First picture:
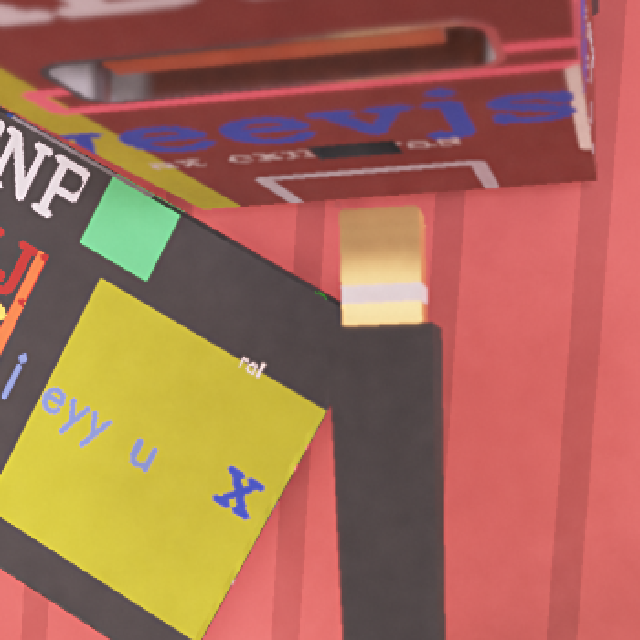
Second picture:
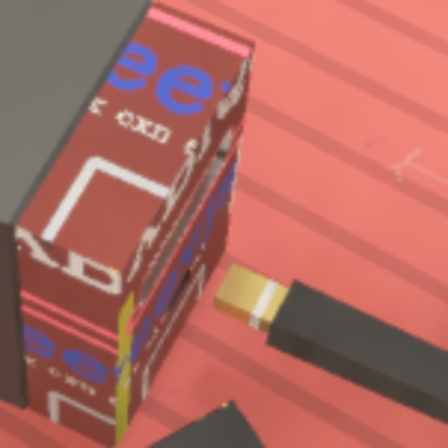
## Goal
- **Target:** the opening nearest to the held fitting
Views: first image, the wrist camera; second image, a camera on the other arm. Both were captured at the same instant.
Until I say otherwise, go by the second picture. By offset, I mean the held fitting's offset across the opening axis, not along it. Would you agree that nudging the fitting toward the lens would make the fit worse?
Yes
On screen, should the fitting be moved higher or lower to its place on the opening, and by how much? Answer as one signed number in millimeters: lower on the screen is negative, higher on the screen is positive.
-3 mm
